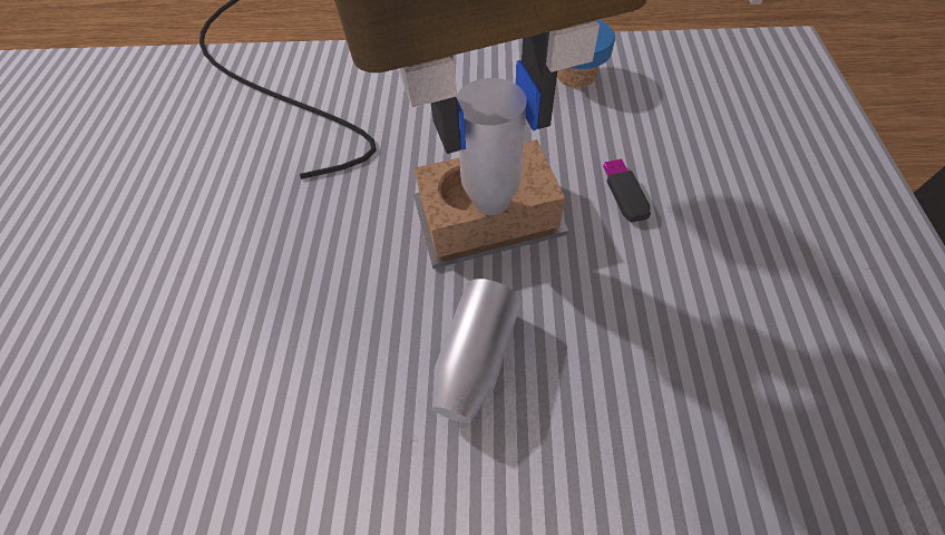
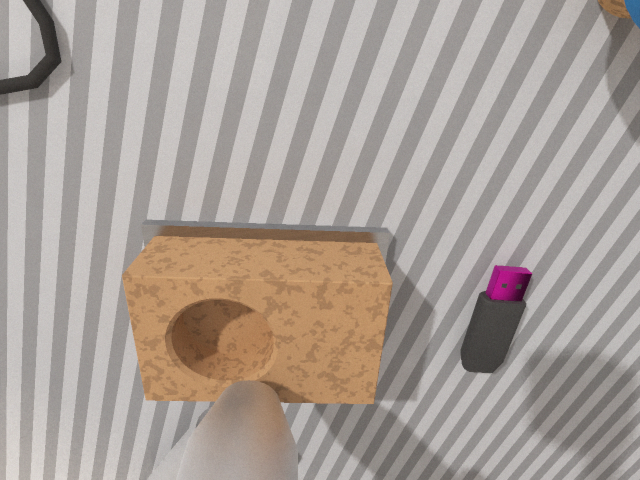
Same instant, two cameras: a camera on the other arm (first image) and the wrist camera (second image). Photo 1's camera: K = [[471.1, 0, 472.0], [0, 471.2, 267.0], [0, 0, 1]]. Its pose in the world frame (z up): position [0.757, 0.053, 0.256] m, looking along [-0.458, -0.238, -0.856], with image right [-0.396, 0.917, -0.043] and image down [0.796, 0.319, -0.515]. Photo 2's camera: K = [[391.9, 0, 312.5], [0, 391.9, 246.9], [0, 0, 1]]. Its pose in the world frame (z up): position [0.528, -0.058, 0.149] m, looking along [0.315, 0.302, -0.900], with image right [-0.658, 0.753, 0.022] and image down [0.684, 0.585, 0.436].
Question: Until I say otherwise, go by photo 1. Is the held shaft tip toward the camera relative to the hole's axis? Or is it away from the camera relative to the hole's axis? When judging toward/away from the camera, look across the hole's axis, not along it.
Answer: Toward

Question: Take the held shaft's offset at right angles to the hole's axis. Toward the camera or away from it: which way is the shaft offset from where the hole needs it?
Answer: Toward

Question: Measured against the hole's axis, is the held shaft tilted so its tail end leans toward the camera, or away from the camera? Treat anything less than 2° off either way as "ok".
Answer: ok

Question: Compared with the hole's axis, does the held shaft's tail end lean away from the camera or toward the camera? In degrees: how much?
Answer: Away, 1°

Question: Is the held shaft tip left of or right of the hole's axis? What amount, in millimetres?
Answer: Right, 12.4 mm

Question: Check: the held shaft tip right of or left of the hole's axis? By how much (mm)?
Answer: Right, 12.4 mm
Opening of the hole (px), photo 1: (467, 186)
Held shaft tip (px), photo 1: (491, 201)
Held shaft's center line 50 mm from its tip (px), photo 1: (490, 127)
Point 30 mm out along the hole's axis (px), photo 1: (464, 147)
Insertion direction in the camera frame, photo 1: [0.04, 0.51, 0.86]
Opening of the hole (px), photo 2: (222, 345)
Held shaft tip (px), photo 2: (249, 402)
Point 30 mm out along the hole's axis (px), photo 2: (197, 431)
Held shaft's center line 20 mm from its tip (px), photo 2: (241, 462)
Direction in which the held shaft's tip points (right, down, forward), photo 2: [-0.03, -0.42, 0.91]
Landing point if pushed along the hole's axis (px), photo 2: (251, 390)
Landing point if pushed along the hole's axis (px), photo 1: (491, 207)
